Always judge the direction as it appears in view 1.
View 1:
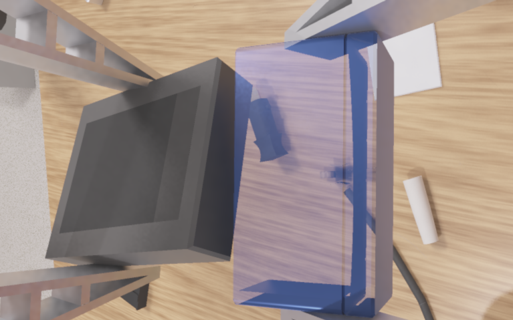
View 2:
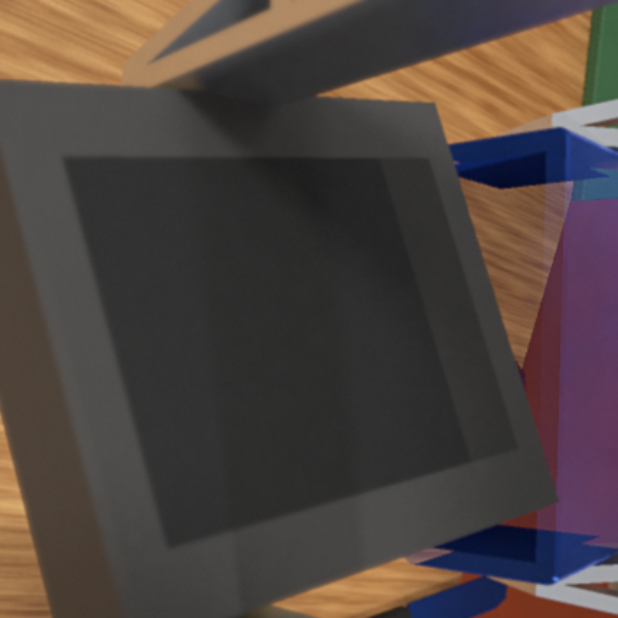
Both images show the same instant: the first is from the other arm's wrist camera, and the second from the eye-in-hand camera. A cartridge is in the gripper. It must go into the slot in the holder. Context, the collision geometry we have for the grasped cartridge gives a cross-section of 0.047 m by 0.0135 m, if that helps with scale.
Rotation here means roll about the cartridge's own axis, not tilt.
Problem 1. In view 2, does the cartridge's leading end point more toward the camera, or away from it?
Away

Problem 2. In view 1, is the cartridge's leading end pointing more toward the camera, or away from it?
Toward

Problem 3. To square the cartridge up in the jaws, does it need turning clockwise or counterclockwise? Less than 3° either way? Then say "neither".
Counterclockwise

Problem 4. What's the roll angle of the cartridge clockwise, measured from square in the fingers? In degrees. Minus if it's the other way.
16.1
